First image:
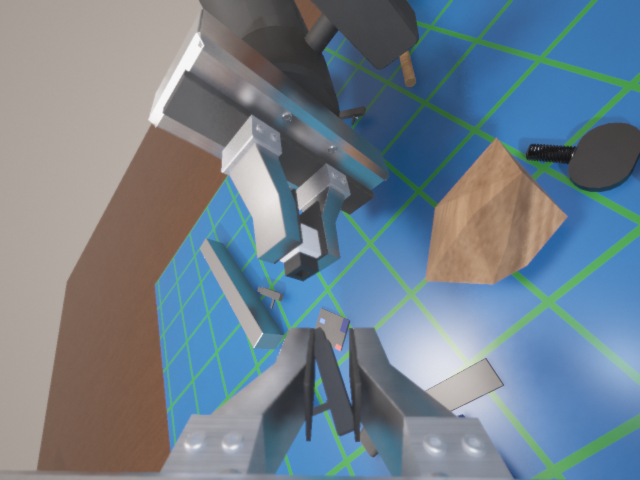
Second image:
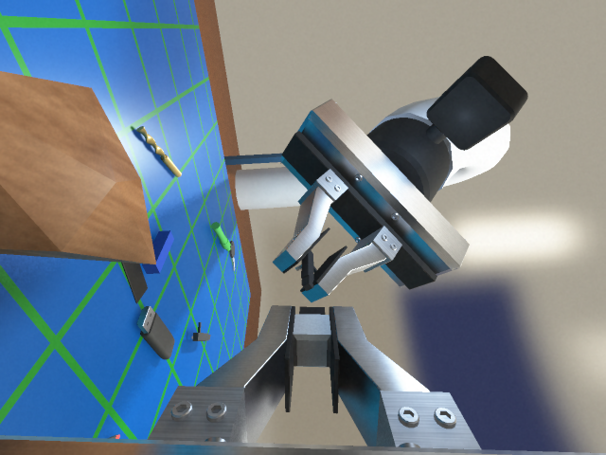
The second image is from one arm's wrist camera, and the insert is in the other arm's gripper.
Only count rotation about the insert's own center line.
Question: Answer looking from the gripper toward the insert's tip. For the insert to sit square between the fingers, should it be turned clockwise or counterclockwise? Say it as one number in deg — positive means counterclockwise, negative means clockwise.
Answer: -16
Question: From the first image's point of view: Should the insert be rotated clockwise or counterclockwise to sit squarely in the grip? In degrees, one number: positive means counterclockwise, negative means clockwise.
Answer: -16
